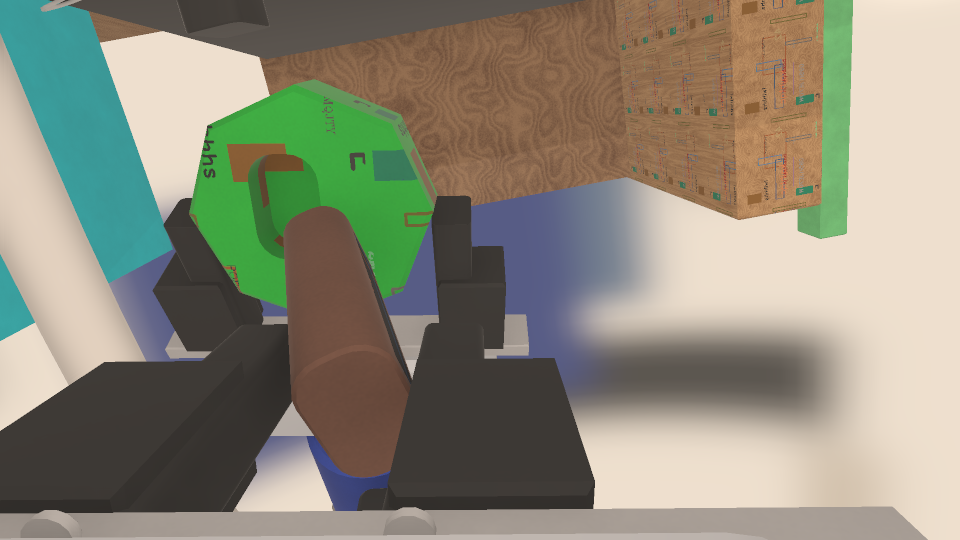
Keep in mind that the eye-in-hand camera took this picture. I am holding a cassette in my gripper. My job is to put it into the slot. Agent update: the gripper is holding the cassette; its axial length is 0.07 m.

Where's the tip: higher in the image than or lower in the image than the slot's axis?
Lower
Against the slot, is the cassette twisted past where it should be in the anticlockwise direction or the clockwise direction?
anticlockwise
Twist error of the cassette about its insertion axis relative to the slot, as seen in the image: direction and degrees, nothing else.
counterclockwise 19°
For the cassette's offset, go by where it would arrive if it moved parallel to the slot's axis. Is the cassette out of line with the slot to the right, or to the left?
right
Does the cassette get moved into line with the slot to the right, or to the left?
left
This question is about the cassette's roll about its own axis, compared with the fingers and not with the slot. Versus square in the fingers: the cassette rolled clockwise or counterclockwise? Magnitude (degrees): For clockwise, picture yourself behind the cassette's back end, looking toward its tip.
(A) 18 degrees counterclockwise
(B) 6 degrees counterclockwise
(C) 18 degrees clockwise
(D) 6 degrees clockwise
A
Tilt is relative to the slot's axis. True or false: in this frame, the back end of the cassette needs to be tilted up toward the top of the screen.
True
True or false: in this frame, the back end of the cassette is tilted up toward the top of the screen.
False
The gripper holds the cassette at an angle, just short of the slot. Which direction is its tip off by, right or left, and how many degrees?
Left, 18 degrees
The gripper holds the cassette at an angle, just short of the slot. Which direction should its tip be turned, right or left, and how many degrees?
Right, 18 degrees
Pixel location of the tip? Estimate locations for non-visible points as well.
(329, 255)
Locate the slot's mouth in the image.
(286, 208)
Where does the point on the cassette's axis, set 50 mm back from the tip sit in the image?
(351, 355)
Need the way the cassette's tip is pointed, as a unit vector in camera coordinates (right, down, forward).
[-0.31, -0.44, 0.84]
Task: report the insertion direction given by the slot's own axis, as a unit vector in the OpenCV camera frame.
[0.00, -0.39, 0.92]
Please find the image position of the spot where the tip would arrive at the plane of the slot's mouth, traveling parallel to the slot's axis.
(335, 246)
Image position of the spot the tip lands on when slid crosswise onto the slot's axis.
(278, 216)
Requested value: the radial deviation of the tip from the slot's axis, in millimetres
17 mm
